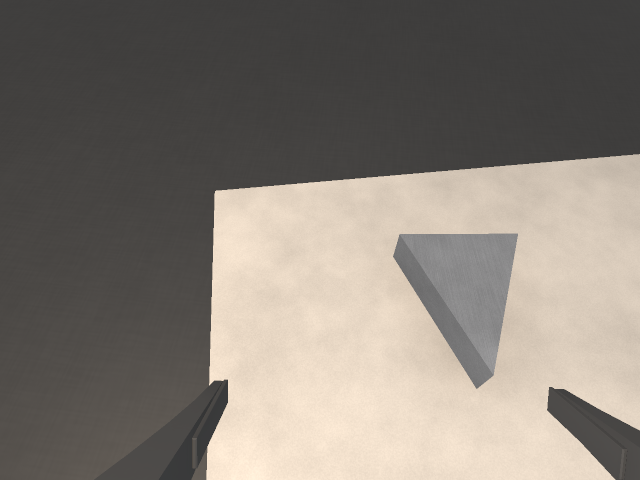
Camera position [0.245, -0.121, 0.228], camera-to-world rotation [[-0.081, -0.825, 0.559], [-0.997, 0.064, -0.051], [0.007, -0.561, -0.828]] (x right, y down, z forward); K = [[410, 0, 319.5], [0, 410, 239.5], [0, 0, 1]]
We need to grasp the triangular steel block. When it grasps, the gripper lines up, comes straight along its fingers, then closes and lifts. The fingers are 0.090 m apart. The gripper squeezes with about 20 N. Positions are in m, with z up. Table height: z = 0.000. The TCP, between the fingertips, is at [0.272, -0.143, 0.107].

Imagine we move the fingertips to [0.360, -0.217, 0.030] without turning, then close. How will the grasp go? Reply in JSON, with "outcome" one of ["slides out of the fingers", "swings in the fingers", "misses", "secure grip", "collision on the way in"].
{"outcome": "misses"}

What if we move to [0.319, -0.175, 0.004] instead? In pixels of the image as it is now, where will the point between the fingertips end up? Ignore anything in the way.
[402, 349]

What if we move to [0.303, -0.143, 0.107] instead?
[370, 295]

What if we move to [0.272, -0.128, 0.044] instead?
[329, 436]

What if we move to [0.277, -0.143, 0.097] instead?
[380, 387]

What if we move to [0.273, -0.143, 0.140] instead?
[407, 351]

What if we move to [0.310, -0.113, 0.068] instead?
[285, 327]

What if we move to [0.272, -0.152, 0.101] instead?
[413, 397]

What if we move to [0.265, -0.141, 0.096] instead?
[381, 430]
